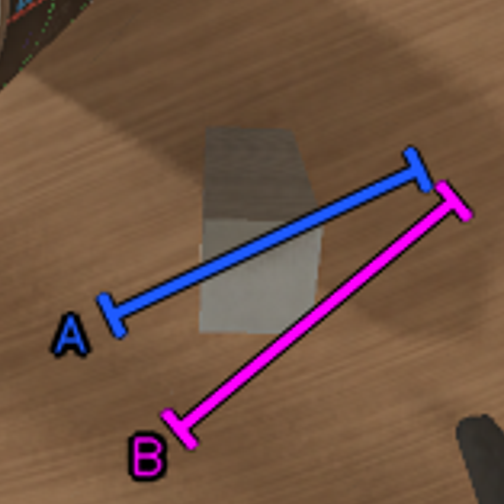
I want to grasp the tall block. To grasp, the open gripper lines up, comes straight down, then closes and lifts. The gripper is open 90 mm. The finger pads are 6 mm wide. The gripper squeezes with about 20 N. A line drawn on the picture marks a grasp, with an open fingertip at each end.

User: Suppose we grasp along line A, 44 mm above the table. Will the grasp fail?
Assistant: No.
